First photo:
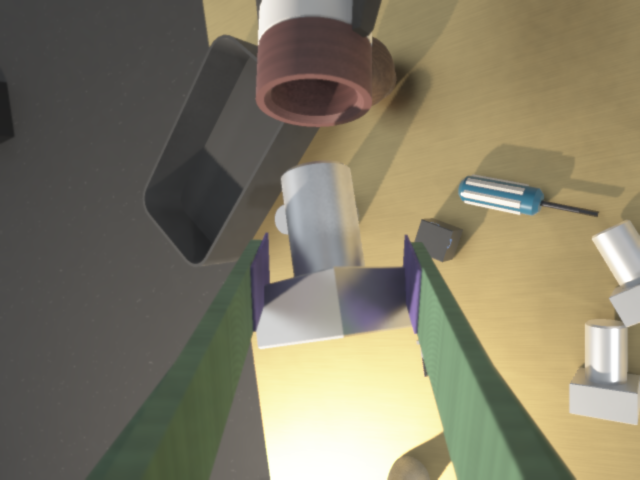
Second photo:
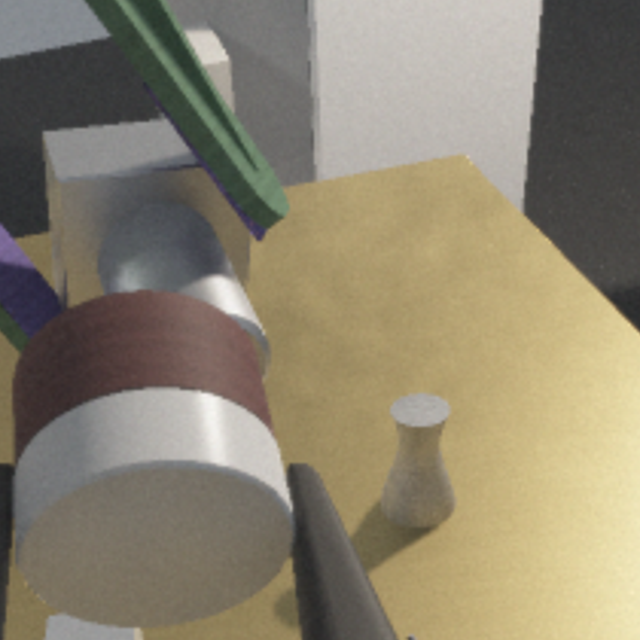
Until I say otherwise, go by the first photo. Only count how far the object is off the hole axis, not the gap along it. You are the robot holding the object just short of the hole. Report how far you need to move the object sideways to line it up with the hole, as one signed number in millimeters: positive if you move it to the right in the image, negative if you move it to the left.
-0.8 mm
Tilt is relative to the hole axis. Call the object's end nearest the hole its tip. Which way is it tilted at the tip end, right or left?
left
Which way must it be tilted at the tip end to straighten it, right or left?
right
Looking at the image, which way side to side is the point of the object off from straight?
Left
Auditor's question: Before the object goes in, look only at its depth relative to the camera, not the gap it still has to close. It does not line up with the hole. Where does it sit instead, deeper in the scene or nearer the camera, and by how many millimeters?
Deeper in the scene, 16.9 mm
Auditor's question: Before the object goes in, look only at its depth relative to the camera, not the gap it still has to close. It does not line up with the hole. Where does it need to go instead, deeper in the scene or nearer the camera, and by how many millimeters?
Nearer the camera, 16.9 mm
